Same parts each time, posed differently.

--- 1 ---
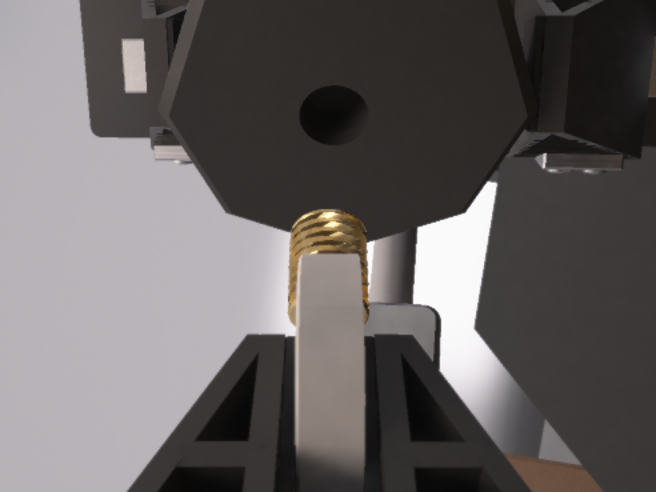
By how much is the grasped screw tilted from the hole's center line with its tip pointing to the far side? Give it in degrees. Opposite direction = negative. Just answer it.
-6

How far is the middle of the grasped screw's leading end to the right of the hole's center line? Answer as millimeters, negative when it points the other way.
-0.8

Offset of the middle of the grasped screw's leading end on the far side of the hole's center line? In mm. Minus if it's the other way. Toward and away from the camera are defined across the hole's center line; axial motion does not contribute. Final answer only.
1.8

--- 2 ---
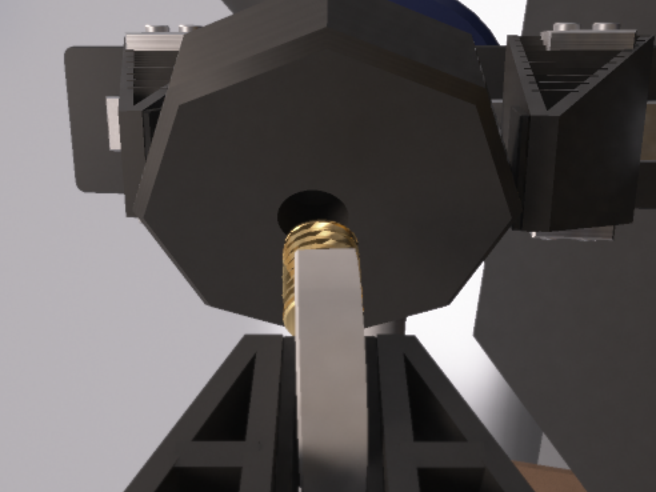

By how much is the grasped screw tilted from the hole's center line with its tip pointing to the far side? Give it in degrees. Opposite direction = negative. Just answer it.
-1

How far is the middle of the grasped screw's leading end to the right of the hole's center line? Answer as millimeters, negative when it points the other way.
1.1

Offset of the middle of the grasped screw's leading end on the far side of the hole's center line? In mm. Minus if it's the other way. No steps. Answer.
-4.7

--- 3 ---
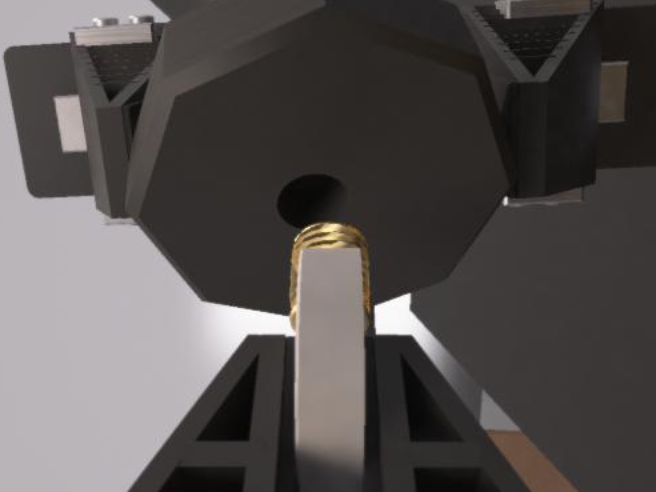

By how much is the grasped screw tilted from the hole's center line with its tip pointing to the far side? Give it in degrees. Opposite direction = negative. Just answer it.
2

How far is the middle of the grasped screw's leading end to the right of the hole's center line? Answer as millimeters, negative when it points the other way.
1.2

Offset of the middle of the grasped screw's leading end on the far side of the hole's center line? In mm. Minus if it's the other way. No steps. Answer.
-1.7

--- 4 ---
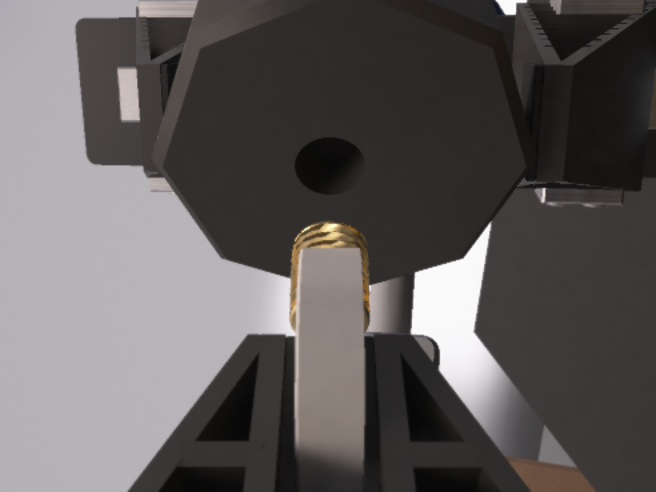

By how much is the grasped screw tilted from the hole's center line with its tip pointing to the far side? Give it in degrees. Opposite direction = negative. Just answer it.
0

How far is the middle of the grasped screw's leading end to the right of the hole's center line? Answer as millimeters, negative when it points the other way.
0.0

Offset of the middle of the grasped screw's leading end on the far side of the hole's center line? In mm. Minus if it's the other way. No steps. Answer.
0.0

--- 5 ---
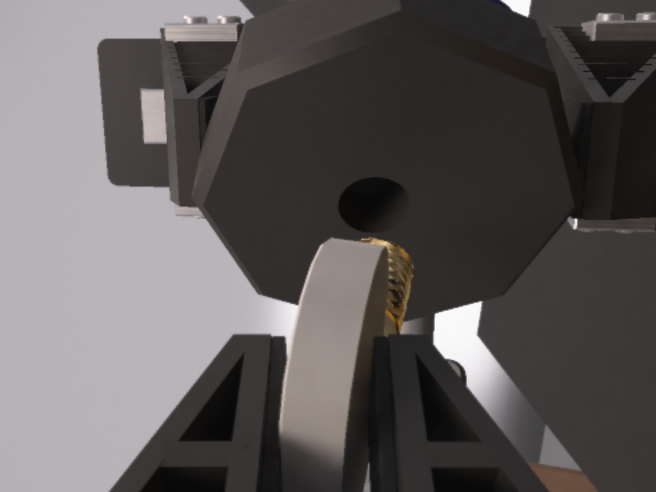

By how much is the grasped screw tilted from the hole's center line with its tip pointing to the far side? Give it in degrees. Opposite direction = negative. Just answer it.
8

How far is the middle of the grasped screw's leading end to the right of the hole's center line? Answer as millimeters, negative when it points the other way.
-0.1

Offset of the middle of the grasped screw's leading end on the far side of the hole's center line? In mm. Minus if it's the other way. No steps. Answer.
0.0

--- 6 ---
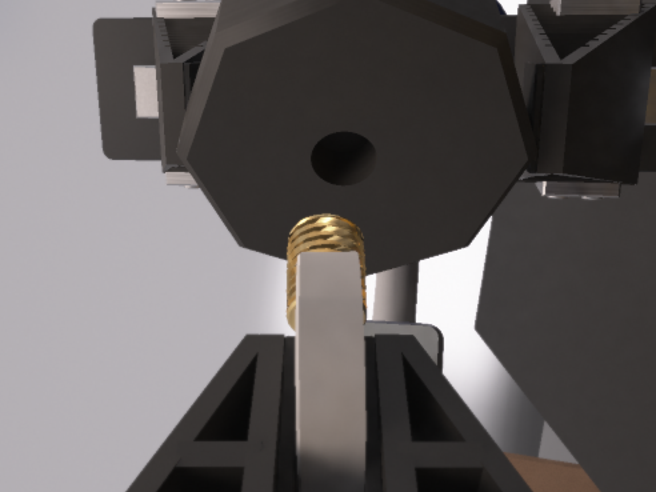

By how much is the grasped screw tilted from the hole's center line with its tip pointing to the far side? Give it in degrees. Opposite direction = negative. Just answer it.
-3

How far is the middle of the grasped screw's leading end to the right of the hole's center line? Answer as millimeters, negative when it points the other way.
-2.7

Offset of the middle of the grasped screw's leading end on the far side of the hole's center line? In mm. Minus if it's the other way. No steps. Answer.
-5.2

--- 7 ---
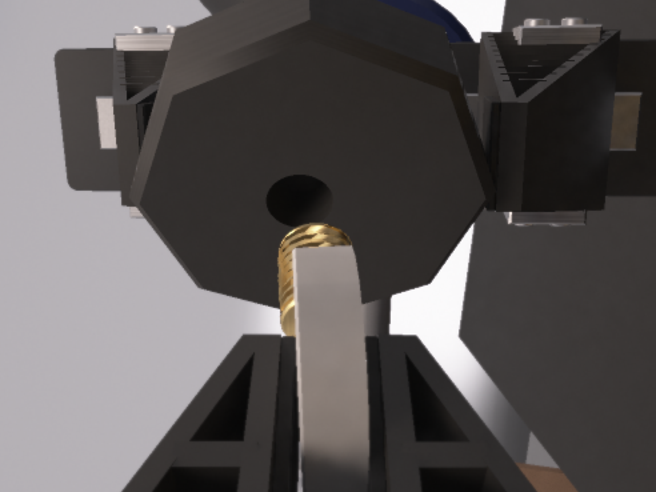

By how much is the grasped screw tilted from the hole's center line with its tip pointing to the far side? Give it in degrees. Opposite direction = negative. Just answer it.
1

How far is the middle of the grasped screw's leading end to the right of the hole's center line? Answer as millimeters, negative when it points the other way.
2.2

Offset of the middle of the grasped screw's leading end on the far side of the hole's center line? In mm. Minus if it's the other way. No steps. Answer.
-6.7
